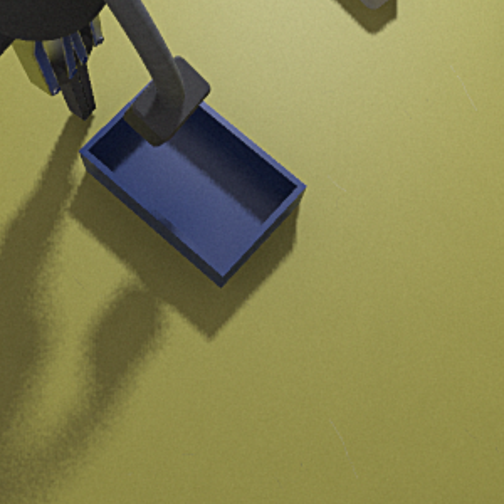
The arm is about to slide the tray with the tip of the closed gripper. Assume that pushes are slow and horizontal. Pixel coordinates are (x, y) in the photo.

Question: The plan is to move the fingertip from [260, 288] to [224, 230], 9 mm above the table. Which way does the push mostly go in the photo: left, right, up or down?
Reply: up

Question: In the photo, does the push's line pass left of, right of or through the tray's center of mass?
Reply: Through it

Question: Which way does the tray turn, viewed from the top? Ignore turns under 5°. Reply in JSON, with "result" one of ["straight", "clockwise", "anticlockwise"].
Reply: {"result": "straight"}
